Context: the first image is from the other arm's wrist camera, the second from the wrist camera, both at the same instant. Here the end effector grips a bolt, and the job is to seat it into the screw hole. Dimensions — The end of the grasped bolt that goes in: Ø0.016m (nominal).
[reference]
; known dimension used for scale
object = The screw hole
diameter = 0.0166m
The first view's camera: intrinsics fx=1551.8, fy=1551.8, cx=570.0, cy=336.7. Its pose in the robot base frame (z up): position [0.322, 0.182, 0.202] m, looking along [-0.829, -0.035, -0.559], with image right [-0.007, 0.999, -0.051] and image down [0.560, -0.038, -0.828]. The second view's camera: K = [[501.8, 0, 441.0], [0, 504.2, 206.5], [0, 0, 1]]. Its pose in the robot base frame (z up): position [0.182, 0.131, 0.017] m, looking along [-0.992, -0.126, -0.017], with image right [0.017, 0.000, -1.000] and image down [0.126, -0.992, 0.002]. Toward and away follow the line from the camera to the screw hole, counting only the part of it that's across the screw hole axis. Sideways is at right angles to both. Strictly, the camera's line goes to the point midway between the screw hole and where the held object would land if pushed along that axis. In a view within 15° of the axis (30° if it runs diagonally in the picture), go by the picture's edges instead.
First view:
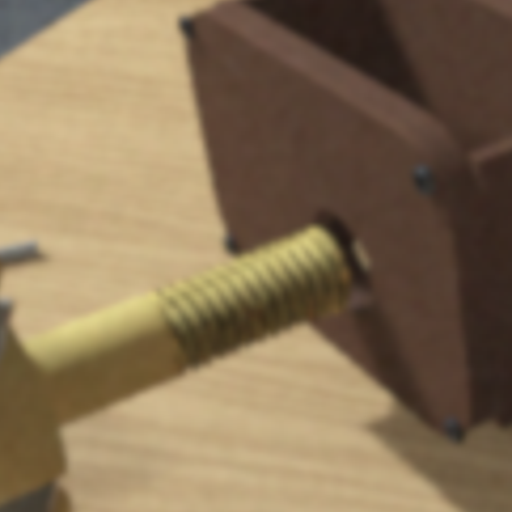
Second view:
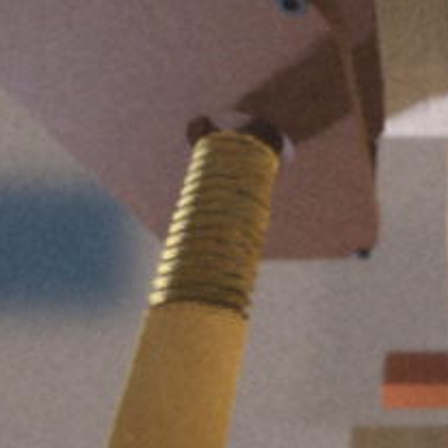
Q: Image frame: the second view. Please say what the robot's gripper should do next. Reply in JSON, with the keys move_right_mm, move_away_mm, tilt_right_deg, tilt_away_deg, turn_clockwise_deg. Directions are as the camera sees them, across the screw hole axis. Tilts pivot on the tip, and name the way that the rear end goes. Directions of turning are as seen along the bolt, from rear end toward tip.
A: {"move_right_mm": 0.1, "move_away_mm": 0.2, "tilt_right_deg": 0, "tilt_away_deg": 0, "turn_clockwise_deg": 0}
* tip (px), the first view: (330, 267)
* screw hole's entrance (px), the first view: (342, 262)
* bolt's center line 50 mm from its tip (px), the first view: (70, 373)
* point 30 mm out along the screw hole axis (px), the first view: (193, 322)
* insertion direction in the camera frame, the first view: [0.79, -0.37, 0.48]
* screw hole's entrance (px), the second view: (241, 145)
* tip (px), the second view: (238, 155)
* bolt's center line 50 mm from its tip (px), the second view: (172, 427)
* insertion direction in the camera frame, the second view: [-0.01, -0.86, 0.51]
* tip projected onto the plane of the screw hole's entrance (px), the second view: (240, 144)
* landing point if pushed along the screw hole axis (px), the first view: (343, 262)
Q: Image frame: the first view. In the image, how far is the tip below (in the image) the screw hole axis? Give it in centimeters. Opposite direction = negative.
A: 0.02
